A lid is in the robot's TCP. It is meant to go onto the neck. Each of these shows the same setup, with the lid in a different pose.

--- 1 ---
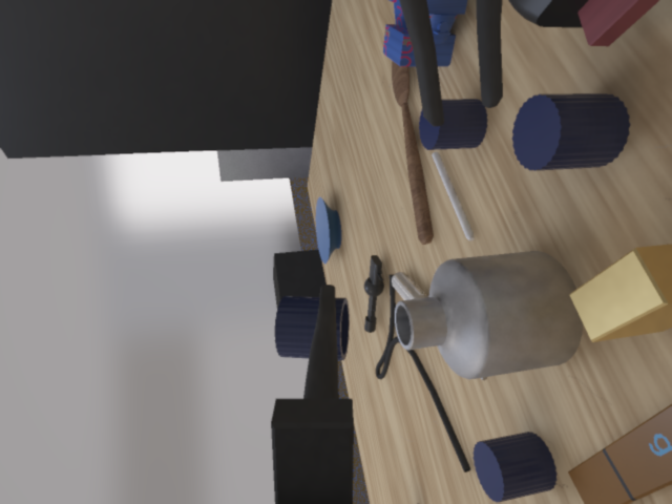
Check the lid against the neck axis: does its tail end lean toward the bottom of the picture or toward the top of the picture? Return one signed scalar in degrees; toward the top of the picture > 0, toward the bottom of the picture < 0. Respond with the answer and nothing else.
9
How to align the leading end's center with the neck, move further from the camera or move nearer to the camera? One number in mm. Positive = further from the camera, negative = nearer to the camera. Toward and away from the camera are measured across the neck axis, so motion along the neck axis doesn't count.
-4.3
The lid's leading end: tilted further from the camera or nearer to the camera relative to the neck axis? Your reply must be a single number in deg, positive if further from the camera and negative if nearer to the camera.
-21
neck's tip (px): x=403, y=325
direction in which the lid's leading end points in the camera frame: [0.98, 0.01, -0.18]

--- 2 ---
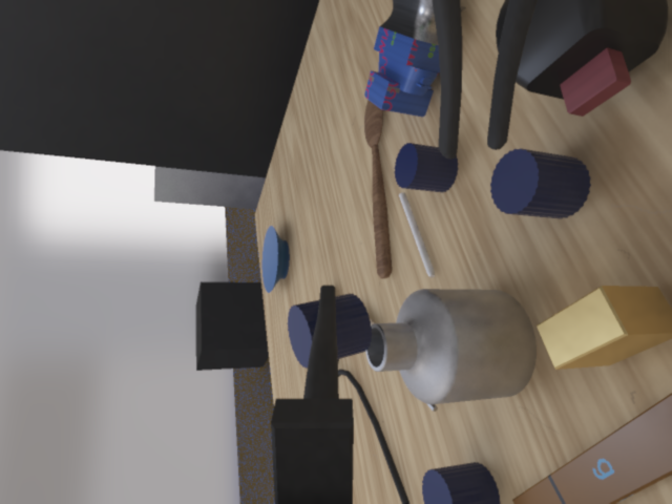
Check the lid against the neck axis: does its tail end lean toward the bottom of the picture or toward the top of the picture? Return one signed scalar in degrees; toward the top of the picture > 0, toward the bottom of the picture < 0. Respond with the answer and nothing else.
-11
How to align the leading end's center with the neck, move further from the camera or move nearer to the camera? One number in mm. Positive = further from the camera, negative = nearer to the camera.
-0.1
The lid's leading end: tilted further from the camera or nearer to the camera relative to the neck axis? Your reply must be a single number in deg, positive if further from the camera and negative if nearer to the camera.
3
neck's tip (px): x=375, y=347
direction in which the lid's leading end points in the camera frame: [0.88, -0.14, 0.45]

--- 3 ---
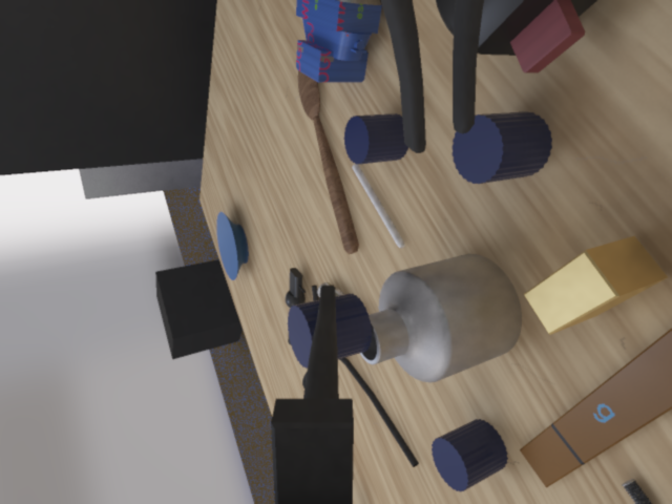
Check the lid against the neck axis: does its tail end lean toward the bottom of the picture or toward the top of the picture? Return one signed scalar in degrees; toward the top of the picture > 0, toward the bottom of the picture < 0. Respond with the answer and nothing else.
2
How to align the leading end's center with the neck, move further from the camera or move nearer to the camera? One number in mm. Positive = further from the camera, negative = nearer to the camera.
-2.3
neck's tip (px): x=365, y=341
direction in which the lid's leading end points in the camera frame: [0.88, -0.14, 0.45]

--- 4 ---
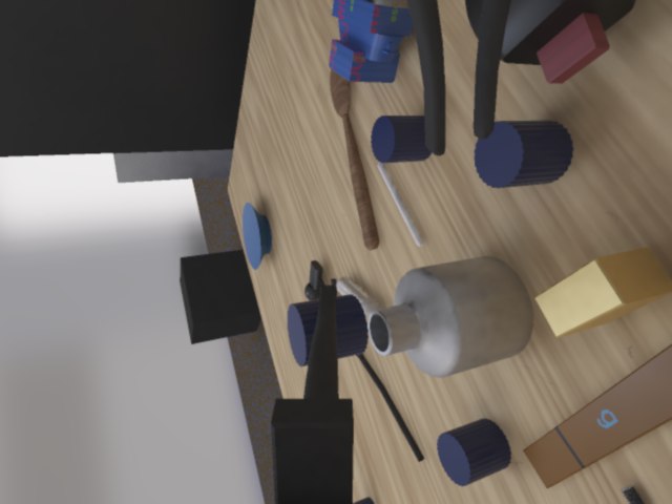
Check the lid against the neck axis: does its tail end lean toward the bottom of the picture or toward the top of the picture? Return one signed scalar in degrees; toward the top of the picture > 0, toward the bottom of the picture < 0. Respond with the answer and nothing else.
2
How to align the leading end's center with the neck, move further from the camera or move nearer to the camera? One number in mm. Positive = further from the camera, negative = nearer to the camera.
2.1
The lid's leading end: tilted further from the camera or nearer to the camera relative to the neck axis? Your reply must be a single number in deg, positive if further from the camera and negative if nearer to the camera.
-2
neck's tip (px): x=379, y=333
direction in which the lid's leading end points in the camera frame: [0.92, -0.11, 0.37]

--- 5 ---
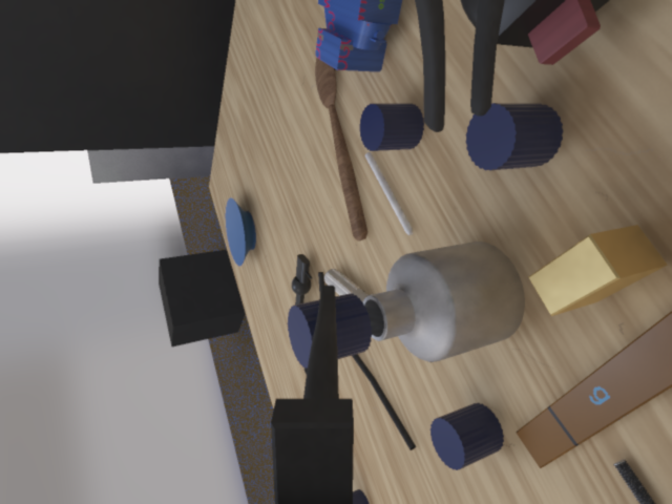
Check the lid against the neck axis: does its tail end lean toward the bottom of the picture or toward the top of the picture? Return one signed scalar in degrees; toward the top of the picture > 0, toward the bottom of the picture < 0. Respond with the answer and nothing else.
0
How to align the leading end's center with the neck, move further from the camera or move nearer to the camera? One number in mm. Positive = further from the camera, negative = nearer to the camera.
0.0
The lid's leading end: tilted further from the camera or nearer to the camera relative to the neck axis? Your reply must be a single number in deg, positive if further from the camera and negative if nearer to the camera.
0
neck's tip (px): x=373, y=318
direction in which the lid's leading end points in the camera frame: [0.88, -0.14, 0.45]

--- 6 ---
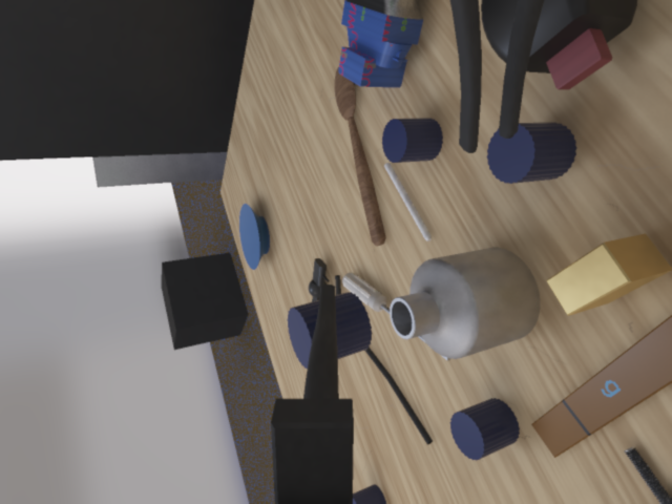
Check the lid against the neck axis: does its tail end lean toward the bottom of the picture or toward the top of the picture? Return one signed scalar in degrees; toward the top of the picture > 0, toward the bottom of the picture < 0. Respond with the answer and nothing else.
-3
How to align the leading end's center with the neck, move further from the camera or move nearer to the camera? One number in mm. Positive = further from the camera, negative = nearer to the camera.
9.5
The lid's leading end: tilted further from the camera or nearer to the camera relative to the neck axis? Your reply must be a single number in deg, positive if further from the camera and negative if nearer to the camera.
-2
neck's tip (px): x=401, y=318
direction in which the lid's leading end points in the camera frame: [0.88, -0.20, 0.43]

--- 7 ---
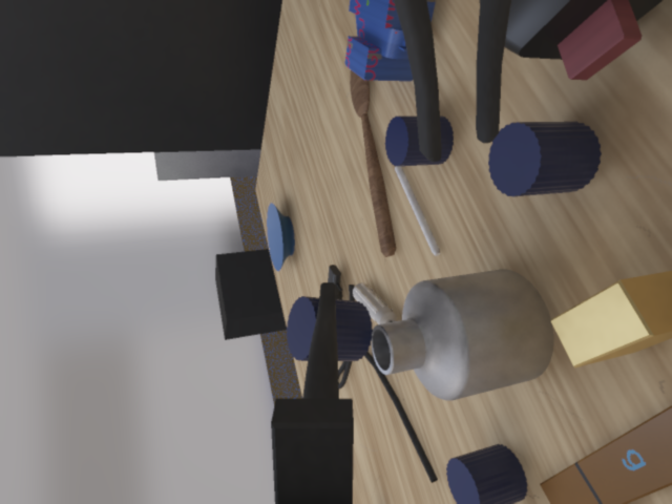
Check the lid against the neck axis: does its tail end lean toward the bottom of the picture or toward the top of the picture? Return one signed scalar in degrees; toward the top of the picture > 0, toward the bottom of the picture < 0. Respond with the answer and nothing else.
10
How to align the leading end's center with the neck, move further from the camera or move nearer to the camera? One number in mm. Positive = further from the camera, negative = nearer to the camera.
-10.3
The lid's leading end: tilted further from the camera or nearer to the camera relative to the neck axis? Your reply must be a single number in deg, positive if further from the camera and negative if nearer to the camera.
15
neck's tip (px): x=381, y=349
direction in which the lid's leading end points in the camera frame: [0.85, 0.14, 0.51]

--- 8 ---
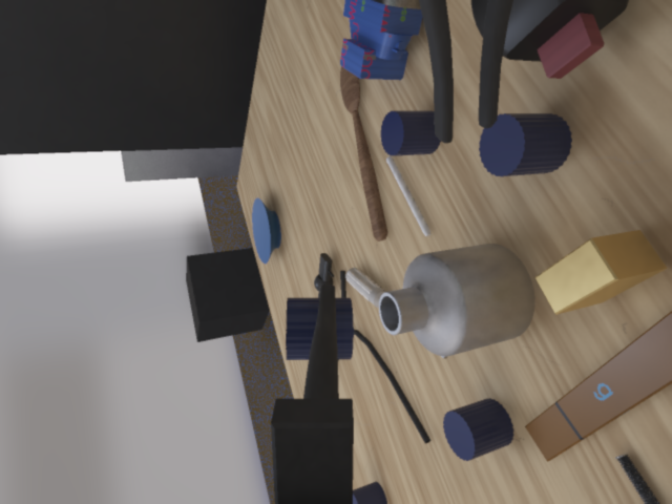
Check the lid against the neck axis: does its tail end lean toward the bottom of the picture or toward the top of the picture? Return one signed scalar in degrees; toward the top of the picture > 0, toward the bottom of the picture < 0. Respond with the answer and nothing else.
12
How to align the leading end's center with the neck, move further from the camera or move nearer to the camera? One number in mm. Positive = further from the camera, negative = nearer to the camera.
11.4
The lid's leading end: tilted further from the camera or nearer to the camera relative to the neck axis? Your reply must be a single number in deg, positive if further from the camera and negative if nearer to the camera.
-18
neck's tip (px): x=389, y=313
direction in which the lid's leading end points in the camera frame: [1.00, 0.01, 0.07]
